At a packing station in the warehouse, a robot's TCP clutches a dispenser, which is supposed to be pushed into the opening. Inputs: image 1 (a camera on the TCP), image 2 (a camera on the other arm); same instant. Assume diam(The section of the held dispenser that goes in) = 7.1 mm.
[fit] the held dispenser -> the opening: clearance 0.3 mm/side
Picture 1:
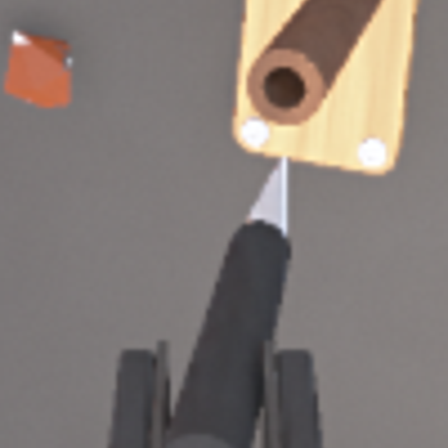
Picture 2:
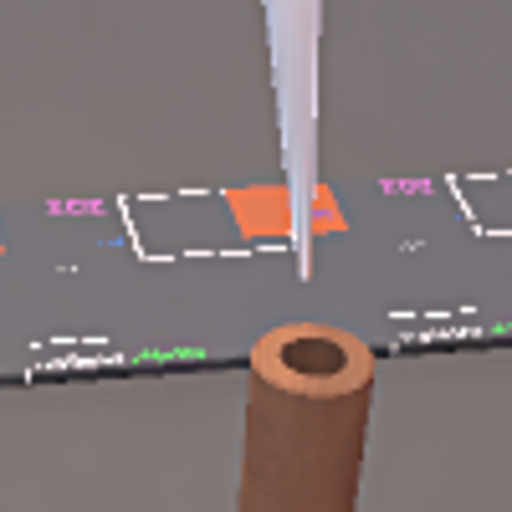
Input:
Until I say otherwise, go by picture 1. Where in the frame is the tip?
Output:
(283, 161)

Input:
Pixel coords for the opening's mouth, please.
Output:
(284, 88)

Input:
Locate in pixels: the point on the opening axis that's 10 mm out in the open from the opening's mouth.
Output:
(271, 106)

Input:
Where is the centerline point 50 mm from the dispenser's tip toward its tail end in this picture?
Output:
(257, 257)

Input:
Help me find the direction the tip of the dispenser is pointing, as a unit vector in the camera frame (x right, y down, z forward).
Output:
[0.12, -0.08, 0.99]

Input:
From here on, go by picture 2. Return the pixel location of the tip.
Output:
(305, 275)

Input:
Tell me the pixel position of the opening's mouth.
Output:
(313, 356)

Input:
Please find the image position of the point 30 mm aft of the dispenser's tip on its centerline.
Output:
(294, 42)

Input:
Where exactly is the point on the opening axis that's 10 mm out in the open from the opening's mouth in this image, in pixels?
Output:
(322, 279)

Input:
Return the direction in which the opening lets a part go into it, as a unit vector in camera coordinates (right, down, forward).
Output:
[-0.06, 0.69, 0.72]

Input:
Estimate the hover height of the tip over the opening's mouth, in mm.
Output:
2.7 mm

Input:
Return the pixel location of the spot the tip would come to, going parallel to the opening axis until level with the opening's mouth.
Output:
(302, 295)

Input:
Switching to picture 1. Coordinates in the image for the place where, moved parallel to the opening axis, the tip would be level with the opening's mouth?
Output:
(286, 156)

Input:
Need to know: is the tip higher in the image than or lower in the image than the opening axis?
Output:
lower

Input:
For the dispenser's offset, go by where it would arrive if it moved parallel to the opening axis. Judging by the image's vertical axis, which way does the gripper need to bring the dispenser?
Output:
Up

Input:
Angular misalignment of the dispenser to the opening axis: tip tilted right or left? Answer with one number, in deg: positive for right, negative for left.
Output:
-8

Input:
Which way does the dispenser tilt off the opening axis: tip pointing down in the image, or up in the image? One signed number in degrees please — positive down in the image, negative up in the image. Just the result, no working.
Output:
5

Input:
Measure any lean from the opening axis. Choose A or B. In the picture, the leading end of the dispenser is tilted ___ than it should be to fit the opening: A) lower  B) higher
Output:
A

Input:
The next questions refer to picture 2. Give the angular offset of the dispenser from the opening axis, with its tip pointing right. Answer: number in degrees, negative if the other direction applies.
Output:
7

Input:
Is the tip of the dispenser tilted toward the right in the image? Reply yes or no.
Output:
yes
